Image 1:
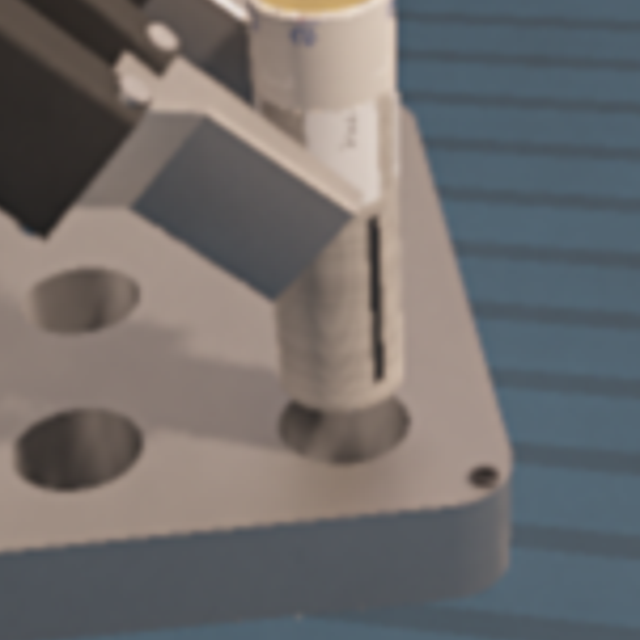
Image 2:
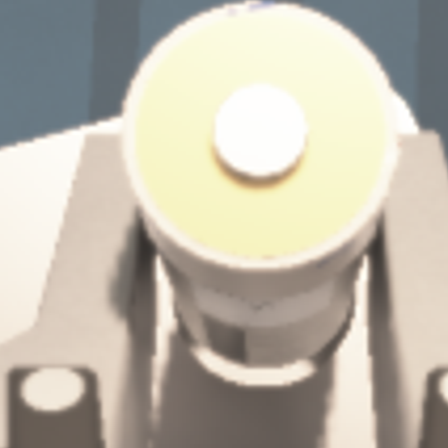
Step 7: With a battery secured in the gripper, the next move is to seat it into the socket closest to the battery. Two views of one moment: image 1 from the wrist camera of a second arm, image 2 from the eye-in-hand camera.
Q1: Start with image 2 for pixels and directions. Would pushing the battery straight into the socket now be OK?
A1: Yes. It's lined up and straight, so guide it straight in.
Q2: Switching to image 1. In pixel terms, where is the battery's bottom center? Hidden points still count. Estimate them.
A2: (340,374)
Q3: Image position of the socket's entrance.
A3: (343,422)
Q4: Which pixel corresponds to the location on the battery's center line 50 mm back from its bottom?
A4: (325,109)
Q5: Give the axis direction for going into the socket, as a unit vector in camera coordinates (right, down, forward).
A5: [0.06, 0.78, 0.63]
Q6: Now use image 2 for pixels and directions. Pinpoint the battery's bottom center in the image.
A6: (263,281)
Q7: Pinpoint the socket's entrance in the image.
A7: (264,294)
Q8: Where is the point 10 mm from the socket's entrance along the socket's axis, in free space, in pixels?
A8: (264,281)
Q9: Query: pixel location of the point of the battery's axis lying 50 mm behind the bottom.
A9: (261,190)
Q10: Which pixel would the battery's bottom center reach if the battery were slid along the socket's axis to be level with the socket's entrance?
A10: (263,295)
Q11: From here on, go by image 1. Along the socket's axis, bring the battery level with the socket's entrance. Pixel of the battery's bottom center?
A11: (343,422)
